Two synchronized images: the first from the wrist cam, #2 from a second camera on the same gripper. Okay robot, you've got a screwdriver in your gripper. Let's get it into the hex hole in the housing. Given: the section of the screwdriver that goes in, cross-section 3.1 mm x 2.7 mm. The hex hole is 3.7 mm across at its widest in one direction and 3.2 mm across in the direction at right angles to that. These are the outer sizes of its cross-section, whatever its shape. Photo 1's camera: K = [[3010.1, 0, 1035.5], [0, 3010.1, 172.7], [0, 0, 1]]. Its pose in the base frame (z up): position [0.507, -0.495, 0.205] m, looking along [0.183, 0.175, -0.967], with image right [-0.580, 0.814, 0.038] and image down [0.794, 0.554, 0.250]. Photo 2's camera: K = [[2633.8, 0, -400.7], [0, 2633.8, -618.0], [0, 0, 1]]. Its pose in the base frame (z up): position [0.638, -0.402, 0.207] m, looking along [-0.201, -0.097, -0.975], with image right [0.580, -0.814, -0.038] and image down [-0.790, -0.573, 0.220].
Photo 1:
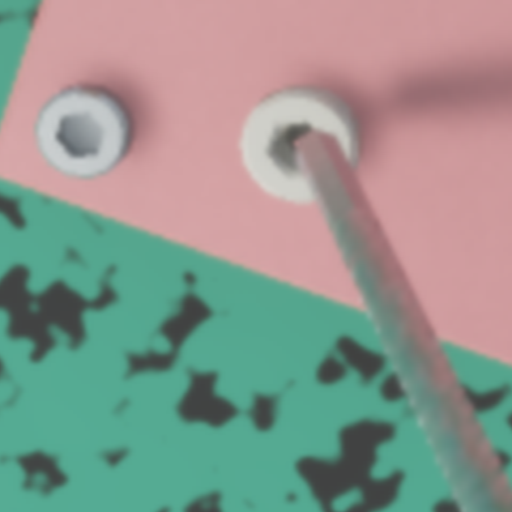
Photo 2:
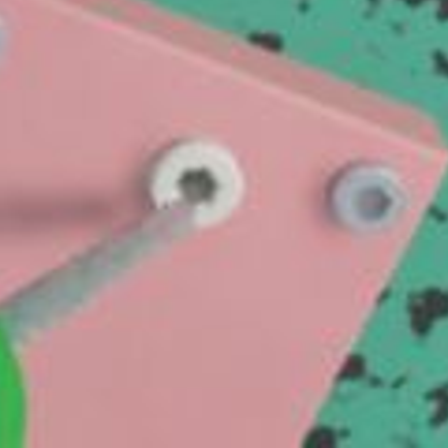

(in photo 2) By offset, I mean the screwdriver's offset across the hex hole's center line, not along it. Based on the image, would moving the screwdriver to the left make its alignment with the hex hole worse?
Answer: Yes
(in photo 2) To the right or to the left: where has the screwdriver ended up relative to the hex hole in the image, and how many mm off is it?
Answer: To the left, 1.9 mm
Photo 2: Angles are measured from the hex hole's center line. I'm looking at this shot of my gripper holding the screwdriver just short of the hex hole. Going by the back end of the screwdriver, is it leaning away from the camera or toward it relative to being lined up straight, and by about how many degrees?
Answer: Toward the camera, 27°
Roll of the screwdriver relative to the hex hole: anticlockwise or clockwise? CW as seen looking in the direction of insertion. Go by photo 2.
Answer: anticlockwise
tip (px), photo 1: [315, 146]
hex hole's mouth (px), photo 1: [298, 148]
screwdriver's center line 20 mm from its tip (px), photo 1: [399, 319]
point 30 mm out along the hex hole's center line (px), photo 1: [193, 276]
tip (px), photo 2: [180, 215]
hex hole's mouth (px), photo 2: [195, 189]
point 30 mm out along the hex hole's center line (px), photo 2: [273, 408]
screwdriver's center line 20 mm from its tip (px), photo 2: [118, 255]
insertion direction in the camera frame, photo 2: [0.04, -0.22, 0.97]
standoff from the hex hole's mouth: 0.0028 m
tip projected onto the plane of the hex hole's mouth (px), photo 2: [174, 197]
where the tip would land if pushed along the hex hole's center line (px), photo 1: [323, 136]
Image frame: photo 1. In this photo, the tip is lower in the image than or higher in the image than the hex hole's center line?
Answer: higher
